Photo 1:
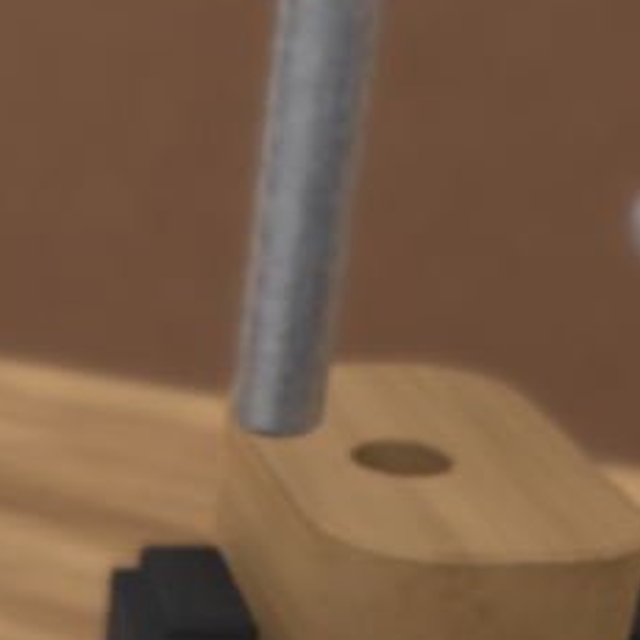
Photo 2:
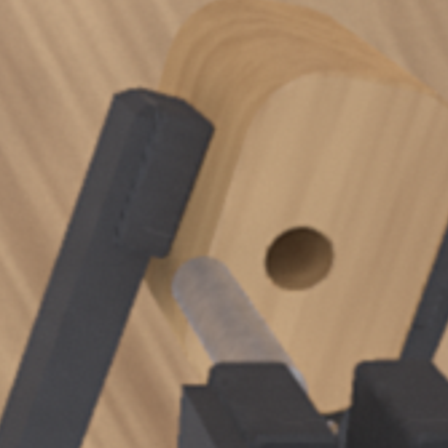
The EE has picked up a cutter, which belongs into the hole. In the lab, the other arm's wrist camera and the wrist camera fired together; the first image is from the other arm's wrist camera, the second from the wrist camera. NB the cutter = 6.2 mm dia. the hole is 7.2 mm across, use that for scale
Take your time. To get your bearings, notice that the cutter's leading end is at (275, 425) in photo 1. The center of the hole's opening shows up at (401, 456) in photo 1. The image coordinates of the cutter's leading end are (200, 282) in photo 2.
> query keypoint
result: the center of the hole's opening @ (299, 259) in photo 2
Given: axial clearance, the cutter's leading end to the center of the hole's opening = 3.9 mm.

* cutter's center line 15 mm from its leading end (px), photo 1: (303, 211)
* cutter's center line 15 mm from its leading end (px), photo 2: (232, 331)
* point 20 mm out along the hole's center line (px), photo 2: (352, 324)
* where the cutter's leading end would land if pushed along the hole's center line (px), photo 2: (193, 270)
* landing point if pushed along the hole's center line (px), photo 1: (268, 477)

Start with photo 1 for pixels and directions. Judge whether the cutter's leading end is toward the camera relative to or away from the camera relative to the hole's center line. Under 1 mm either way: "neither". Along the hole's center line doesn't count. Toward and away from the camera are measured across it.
toward

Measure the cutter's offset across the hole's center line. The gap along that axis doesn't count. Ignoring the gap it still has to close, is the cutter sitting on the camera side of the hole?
Yes

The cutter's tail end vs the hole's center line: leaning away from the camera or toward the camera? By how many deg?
0 deg
